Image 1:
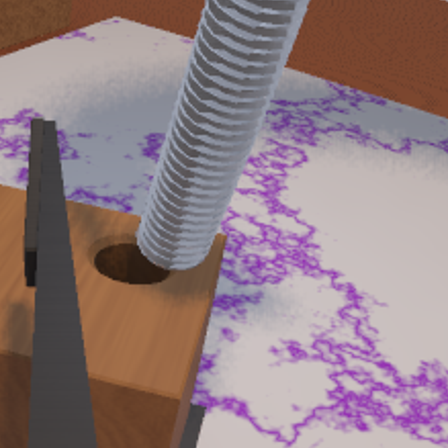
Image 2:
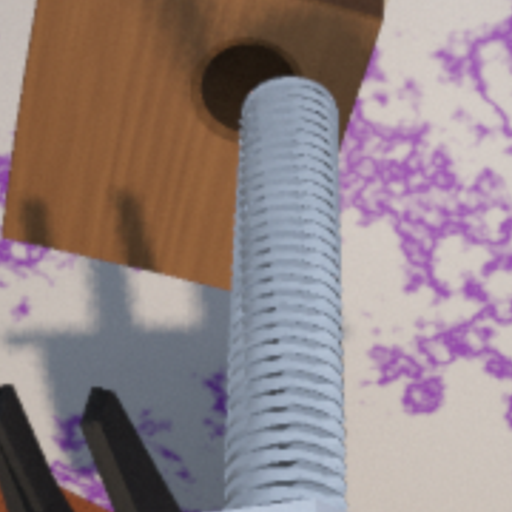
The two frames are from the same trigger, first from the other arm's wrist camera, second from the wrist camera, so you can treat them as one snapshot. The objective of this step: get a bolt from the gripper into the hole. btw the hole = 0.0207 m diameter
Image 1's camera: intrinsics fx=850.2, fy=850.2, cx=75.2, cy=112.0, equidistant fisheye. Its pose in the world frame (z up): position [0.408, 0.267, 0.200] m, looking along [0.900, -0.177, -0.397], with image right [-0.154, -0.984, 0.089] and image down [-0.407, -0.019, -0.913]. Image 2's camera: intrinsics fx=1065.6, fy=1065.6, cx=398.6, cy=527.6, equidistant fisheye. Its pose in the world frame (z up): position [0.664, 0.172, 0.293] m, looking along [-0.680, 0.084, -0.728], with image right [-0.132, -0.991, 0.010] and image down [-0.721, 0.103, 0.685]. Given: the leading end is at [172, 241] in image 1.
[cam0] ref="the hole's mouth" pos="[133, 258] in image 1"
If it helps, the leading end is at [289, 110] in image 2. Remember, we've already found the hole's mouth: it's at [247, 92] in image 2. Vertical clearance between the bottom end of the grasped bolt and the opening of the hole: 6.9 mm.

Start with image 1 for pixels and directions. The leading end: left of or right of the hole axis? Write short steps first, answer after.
Leading end at [172, 241], hole at [133, 258]
Gap along the axis ≈ 6.9 mm
Pushed straight in, it lands at [168, 263]
Its miss has a component of 35.9 px right
Scale that way ≈ 3.76 px/mm
Offset = 35.9 / 3.76 = 9.5 mm
So: Right
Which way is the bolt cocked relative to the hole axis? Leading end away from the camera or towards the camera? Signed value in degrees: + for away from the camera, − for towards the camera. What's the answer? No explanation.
20
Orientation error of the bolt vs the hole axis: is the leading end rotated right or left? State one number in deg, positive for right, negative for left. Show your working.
Leading end at [172, 241]
50 mm back along its center line: [221, 106]
If it were straight, that would be at [201, 62]
The difference has a component of 23.3 px right
At about 4.36 px/mm, that's 23.3 / 4.36 = 5.3 mm
Its tail end leans asin(5.3 / 50) = 6° that way, so its leading end points left
So: -6
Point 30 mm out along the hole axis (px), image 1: [147, 157]
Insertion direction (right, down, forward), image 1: [-0.09, 0.91, 0.40]
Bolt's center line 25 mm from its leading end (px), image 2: [288, 196]
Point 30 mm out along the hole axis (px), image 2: [229, 146]
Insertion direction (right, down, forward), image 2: [-0.01, -0.69, 0.73]
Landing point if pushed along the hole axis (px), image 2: [292, 98]
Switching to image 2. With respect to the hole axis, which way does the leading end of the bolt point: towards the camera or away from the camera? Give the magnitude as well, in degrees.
19° towards
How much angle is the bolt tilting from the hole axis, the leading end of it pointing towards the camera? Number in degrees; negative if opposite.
19
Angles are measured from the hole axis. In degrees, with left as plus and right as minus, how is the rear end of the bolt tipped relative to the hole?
-9°
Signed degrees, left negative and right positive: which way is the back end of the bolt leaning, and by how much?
+9°
